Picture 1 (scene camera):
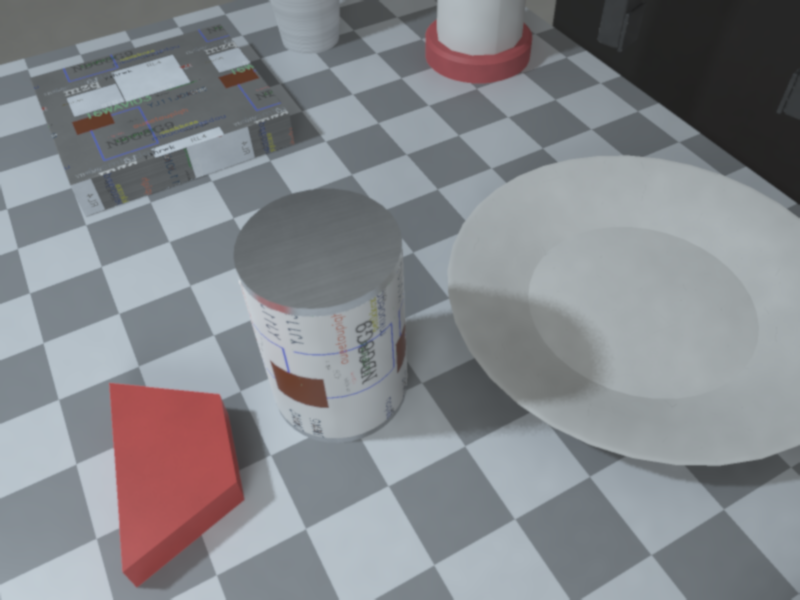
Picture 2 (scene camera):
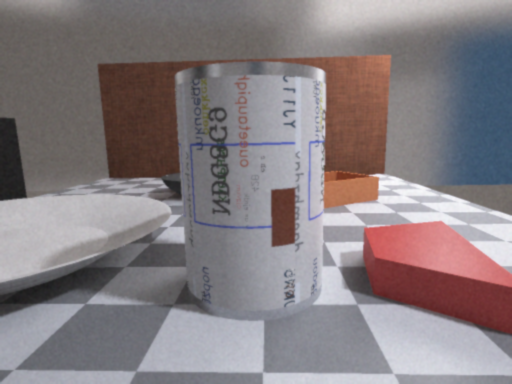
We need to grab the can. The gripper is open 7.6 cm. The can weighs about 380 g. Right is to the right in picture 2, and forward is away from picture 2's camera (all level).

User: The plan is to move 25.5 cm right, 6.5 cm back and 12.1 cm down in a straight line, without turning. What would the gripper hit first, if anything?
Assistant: The can
